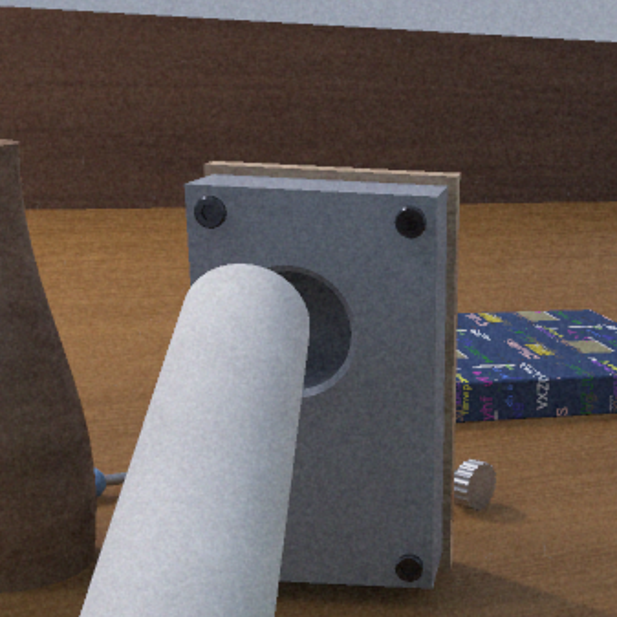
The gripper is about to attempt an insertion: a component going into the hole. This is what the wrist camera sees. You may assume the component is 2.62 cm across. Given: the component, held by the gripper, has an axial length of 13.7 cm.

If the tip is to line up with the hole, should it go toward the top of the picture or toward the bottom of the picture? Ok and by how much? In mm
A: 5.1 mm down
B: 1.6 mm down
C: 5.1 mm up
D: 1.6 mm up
A
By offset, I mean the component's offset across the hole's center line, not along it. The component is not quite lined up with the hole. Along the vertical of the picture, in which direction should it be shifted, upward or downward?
Downward
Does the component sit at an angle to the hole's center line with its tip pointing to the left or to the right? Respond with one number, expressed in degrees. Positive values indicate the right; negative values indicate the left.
-7
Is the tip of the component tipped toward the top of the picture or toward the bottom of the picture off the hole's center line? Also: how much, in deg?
Up, 14°
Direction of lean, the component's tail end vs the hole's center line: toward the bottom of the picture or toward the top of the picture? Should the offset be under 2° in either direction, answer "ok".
Down
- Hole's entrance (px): (290, 332)
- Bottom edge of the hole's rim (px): (294, 391)
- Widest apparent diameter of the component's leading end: 130 px
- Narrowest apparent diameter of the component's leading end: 112 px
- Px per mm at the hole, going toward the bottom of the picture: 4.5
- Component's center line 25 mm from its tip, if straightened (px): (214, 349)
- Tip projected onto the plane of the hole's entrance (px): (262, 309)
